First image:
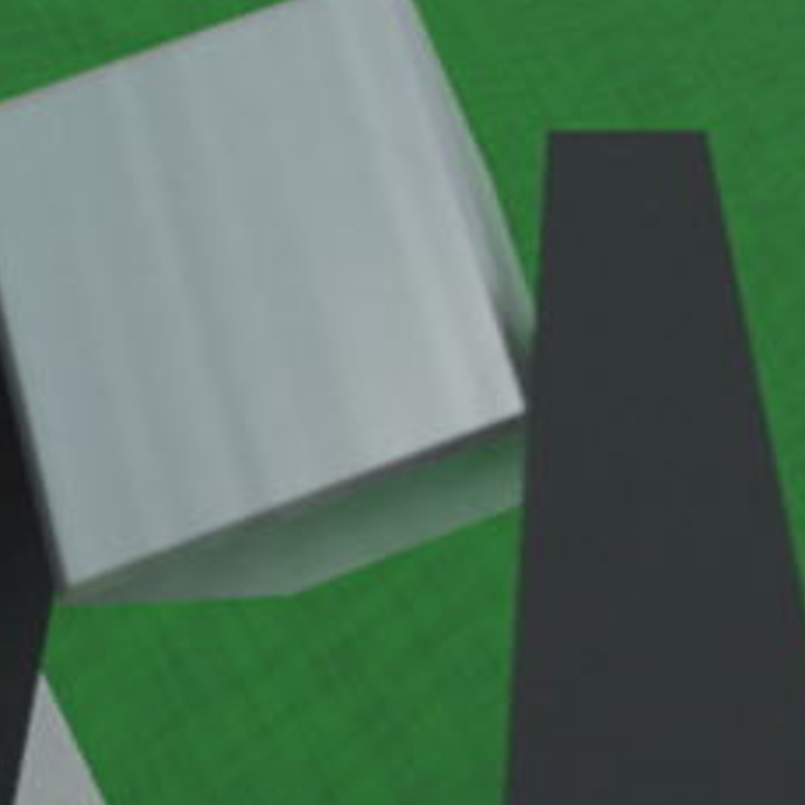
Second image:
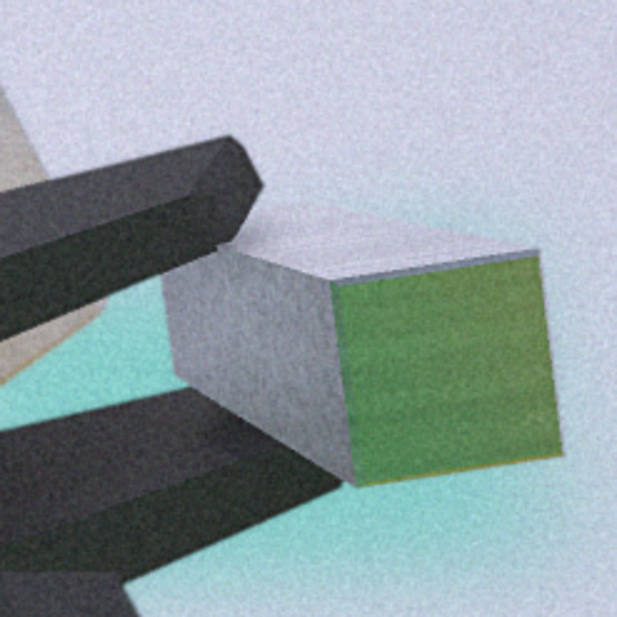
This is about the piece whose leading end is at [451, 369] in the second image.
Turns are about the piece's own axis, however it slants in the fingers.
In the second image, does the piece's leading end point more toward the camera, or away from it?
Toward

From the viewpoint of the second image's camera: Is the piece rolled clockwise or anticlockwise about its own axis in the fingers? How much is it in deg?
Clockwise, 20 degrees

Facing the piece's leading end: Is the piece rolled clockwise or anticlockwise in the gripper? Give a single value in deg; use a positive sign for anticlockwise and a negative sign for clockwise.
-20

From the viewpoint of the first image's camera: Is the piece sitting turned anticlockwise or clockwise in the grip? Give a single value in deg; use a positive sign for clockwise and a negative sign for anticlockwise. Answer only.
-20
